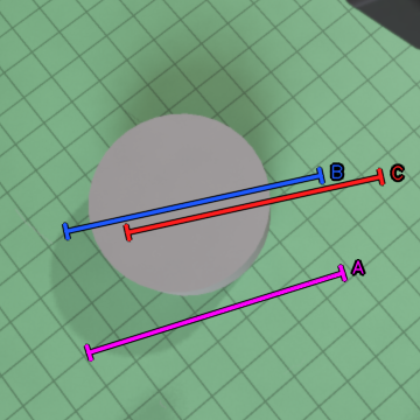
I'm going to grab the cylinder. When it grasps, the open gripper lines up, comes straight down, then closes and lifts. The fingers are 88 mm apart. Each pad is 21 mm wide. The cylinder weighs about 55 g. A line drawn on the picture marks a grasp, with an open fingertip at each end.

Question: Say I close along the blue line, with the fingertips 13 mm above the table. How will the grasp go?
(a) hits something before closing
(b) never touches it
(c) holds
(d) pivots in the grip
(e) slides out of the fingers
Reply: c
